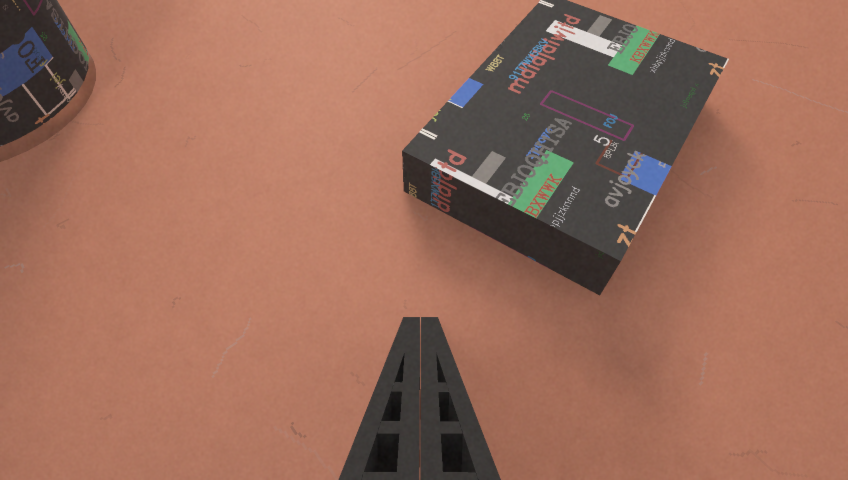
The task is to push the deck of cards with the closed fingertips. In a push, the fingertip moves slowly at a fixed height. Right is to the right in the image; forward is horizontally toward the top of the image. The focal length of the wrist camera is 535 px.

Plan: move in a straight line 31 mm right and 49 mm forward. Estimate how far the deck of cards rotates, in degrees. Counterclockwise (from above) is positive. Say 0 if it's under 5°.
0

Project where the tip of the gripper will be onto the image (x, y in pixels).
(535, 170)

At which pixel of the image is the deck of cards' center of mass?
(569, 123)

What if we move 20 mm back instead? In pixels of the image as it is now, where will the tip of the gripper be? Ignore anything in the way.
(420, 423)

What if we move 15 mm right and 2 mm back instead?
(487, 342)
